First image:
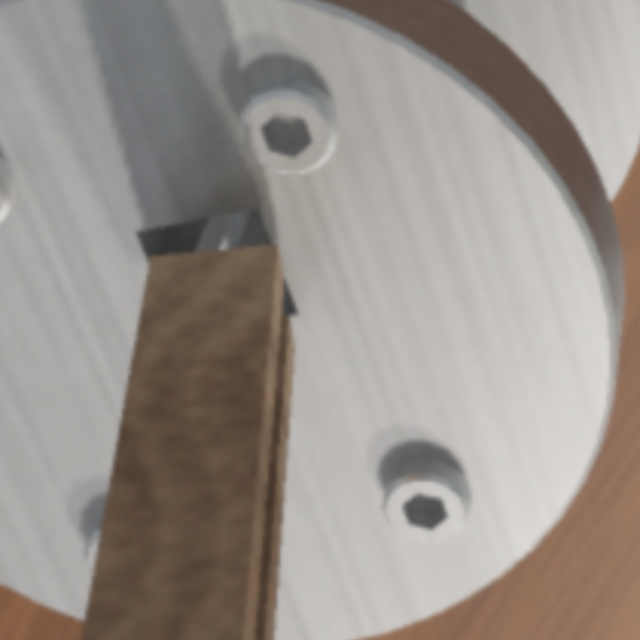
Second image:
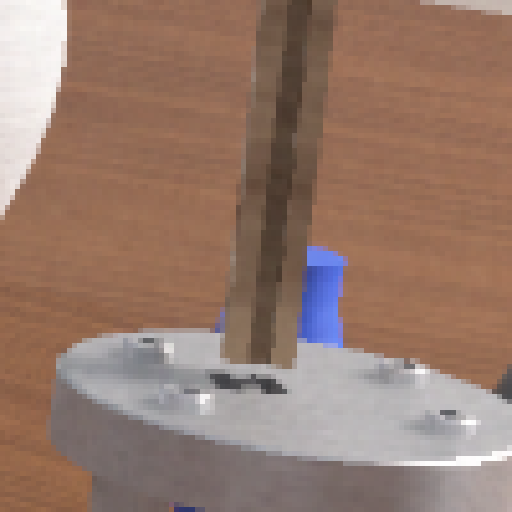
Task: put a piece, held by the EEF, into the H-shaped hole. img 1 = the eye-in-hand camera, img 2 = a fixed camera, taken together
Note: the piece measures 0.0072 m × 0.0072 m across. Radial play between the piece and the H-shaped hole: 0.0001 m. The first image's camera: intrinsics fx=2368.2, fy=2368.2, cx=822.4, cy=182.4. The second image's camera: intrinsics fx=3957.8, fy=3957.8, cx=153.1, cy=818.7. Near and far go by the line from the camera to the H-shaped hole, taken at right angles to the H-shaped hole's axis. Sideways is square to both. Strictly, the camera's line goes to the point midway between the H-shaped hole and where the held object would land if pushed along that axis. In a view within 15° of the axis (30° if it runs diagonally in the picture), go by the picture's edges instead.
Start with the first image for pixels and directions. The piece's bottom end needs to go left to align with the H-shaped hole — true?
yes
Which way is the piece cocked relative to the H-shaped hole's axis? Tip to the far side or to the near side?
far side
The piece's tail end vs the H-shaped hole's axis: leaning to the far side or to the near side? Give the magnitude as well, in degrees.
near side, 5.1°
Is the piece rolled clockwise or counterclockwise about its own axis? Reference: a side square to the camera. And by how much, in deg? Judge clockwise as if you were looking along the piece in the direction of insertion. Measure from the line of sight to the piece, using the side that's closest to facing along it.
counterclockwise, 14.2°
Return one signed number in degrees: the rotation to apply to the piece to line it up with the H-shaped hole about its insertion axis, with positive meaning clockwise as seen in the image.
-10.2
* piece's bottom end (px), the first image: (223, 303)
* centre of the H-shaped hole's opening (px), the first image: (218, 273)
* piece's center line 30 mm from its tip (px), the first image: (182, 636)
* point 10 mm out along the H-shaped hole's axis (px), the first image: (179, 372)
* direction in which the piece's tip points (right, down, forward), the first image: [-0.15, -0.48, 0.87]
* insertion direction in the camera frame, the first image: [-0.01, -0.51, 0.86]
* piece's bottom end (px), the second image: (256, 362)
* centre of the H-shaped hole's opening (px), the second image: (246, 382)
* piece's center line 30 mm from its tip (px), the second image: (291, 62)
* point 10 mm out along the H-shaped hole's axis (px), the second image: (261, 286)
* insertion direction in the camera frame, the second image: [-0.14, 0.93, 0.34]
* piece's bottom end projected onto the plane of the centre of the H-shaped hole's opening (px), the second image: (253, 382)
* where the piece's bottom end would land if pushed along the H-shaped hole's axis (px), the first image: (231, 284)
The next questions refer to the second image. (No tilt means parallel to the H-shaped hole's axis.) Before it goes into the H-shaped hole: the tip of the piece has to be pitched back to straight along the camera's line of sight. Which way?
Away from the lens
